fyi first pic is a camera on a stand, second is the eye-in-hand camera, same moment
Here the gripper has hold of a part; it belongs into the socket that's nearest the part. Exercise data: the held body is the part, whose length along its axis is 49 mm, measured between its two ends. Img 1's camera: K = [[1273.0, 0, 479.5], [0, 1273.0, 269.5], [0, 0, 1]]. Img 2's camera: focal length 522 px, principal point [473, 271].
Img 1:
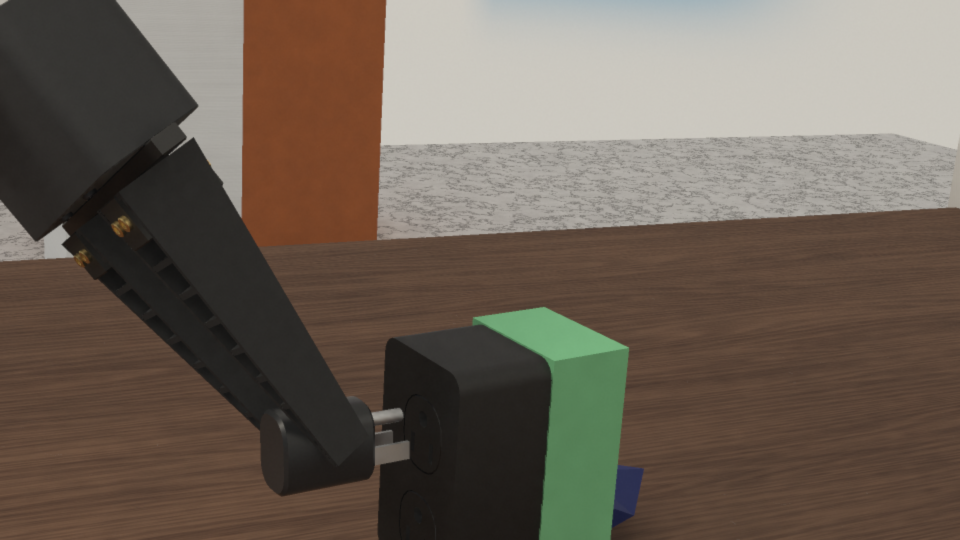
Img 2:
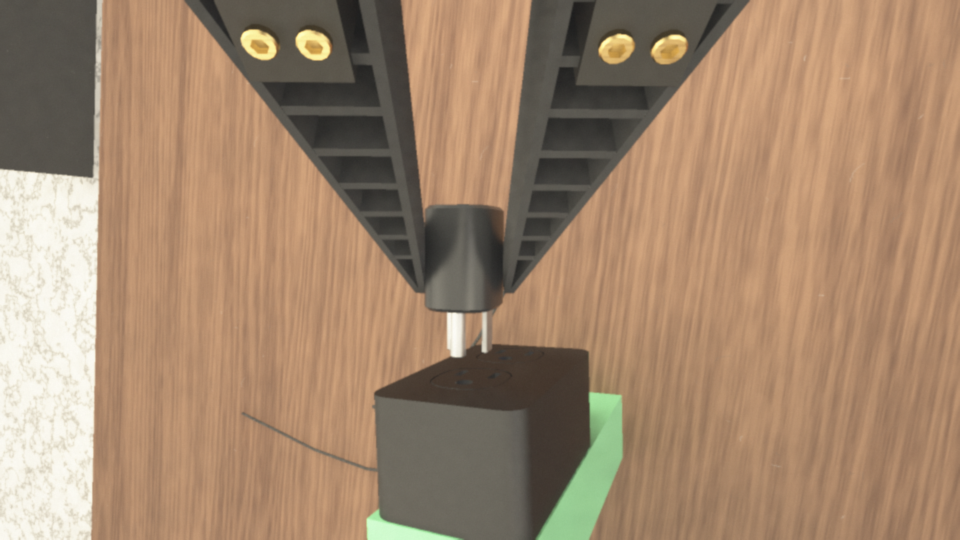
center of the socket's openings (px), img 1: [422, 434]
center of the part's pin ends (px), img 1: [401, 430]
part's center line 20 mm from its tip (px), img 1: [349, 439]
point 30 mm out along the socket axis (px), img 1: [348, 449]
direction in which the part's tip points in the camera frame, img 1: [0.85, -0.10, 0.51]
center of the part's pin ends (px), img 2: [464, 353]
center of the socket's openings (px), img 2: [471, 377]
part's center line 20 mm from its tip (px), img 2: [464, 293]
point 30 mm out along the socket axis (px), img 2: [468, 290]
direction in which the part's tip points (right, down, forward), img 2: [-0.01, 1.00, 0.07]
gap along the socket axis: 9.3 mm
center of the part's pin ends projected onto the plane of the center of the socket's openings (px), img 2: [465, 380]
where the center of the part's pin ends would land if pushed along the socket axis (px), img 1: [423, 425]
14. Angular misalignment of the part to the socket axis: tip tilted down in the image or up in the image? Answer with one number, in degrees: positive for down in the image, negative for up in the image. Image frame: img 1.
+0.9
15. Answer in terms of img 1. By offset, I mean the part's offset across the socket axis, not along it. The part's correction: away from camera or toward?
Away from the camera.
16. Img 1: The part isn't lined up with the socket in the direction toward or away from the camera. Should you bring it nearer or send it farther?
Farther
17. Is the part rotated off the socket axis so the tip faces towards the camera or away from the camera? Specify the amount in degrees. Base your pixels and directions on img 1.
2.1° towards
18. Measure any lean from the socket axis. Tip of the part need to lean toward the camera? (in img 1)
No
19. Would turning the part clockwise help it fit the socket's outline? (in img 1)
Yes.
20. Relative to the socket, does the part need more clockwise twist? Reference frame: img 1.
Yes.
